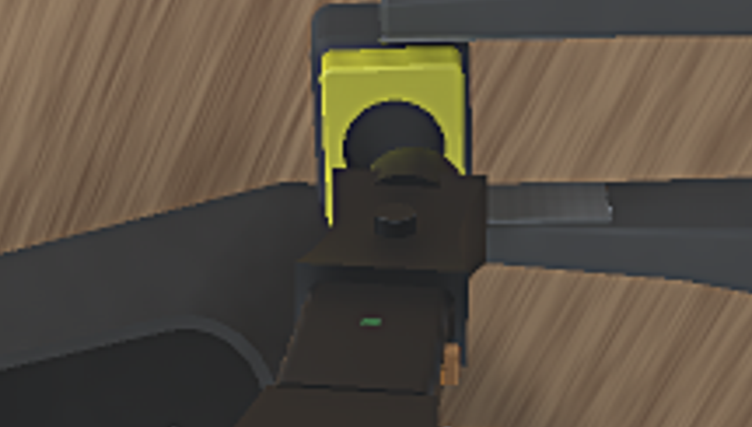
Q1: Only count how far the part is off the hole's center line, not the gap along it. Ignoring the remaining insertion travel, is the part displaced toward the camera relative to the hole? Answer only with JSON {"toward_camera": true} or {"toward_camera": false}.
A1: {"toward_camera": true}

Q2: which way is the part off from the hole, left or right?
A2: right

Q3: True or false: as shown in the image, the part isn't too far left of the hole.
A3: True

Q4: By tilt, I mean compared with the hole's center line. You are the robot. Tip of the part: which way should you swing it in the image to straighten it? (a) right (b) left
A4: b

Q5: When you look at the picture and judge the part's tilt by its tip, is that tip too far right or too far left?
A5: The tip is too far right.

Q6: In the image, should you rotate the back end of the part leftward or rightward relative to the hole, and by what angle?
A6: Rightward, 8°
